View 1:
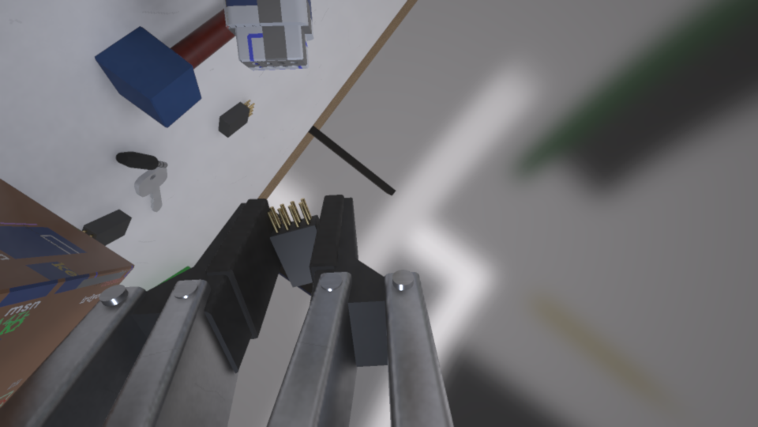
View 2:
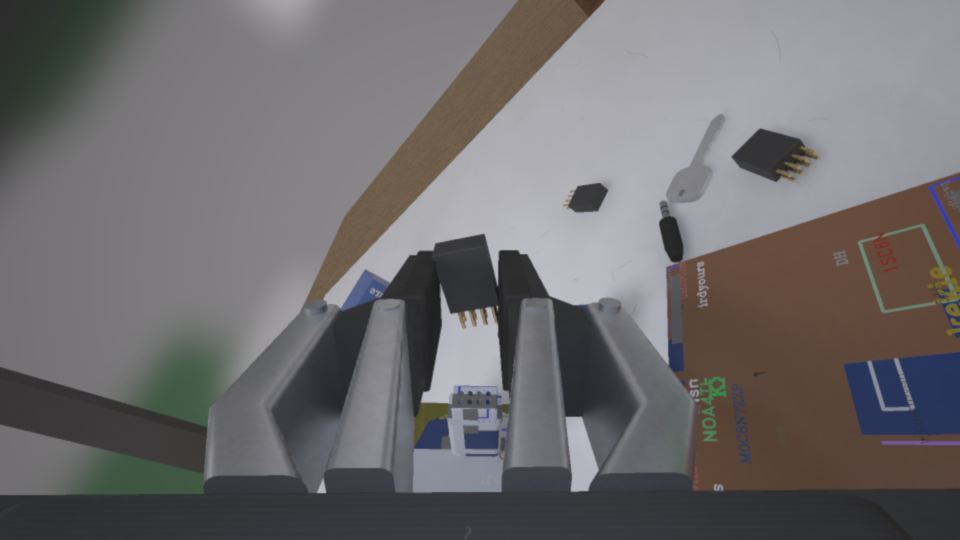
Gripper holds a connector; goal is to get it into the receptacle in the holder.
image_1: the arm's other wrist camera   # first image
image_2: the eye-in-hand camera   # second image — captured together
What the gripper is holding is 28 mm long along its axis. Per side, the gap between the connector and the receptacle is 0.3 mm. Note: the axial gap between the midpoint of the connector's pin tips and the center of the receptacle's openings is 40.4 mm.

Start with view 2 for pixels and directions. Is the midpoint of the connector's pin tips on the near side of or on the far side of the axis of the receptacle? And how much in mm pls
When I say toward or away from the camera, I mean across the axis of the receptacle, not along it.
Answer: 4 mm to the far side
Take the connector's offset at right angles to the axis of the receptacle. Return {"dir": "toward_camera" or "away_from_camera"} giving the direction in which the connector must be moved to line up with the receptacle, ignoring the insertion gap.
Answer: {"dir": "toward_camera"}
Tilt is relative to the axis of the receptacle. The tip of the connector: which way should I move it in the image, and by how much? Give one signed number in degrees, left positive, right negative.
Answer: 12°
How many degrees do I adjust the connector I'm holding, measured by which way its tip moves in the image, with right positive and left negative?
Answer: -12°
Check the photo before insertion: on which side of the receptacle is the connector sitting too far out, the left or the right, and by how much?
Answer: The right, 3 mm
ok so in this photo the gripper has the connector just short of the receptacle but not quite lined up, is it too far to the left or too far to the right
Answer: too far to the right
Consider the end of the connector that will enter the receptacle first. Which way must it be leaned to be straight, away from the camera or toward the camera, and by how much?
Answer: Away from the camera, 14°
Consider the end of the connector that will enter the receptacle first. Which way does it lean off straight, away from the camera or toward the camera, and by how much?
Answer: Toward the camera, 14°
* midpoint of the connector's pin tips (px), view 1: (285, 205)
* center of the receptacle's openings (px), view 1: (275, 65)
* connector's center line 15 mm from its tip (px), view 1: (302, 244)
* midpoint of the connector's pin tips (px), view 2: (480, 321)
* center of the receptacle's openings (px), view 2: (474, 397)
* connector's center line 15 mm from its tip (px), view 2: (469, 282)
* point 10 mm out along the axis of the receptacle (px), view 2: (474, 383)
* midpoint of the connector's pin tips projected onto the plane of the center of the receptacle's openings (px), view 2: (481, 387)
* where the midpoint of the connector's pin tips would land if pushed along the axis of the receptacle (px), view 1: (271, 69)
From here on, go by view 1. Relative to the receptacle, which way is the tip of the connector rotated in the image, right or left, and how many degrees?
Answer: Left, 16 degrees
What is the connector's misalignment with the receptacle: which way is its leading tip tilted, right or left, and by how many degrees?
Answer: Left, 16 degrees
